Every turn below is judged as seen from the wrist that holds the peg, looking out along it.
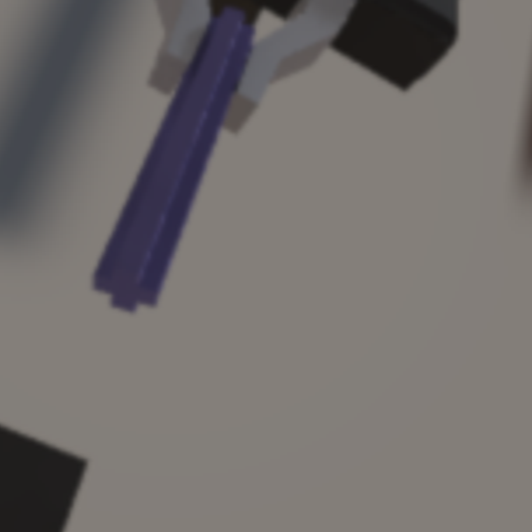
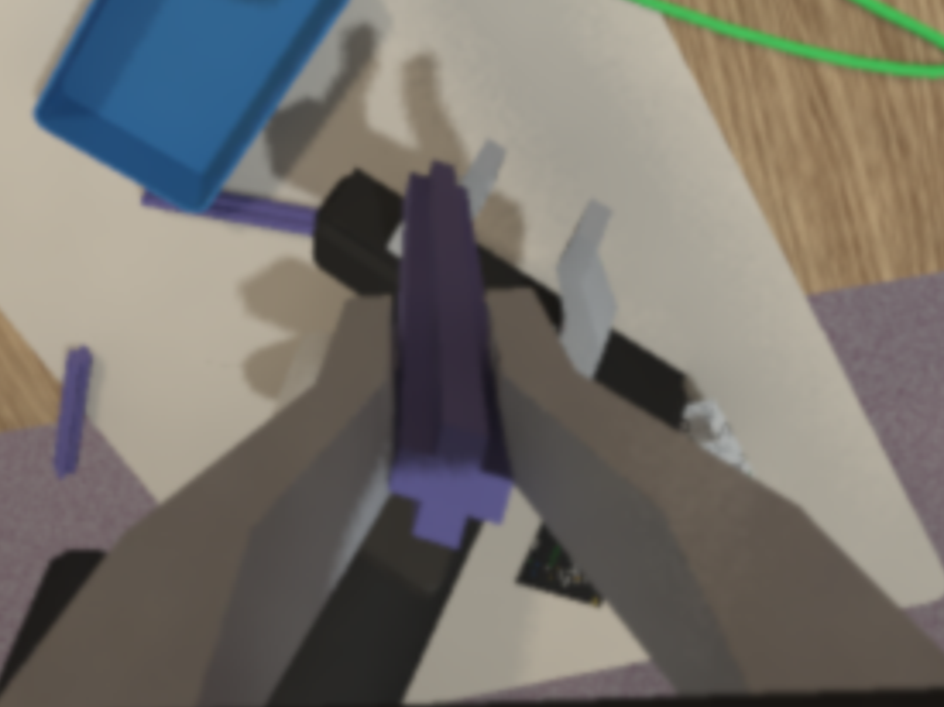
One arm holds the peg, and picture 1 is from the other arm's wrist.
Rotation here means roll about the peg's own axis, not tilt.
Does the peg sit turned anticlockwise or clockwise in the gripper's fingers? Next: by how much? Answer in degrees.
19° clockwise
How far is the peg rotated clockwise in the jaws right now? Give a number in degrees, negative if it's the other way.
19
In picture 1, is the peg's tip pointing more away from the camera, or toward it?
toward
